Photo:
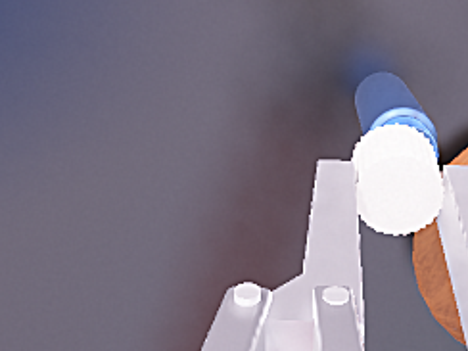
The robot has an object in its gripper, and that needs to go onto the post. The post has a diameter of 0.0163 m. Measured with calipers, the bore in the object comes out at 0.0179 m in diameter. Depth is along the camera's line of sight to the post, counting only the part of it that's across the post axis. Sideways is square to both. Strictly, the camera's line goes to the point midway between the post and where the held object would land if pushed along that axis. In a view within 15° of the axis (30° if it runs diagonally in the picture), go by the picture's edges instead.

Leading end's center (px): [393, 162]
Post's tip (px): [408, 156]
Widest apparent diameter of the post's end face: 61 px
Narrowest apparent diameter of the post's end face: 58 px
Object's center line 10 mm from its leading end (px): [396, 180]
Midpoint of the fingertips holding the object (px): [396, 192]
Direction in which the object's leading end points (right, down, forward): [0.00, -0.45, 0.89]
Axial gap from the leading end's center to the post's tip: 6.0 mm
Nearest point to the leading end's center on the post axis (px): [411, 162]
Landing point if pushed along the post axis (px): [391, 156]

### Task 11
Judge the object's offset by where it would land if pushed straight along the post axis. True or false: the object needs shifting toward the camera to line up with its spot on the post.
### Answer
False

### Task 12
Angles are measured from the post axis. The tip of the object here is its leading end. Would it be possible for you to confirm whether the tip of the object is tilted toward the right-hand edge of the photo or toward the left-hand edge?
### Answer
It is tilted toward the right-hand edge.

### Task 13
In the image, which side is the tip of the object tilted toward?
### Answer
Right

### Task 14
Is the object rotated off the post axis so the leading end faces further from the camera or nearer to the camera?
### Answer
Nearer

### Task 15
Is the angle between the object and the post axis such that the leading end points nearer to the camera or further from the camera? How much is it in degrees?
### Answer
Nearer, 10°

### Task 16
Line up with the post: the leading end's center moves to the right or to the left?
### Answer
Right

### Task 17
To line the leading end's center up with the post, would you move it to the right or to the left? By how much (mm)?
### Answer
Right, 4.3 mm
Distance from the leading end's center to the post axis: 4.7 mm
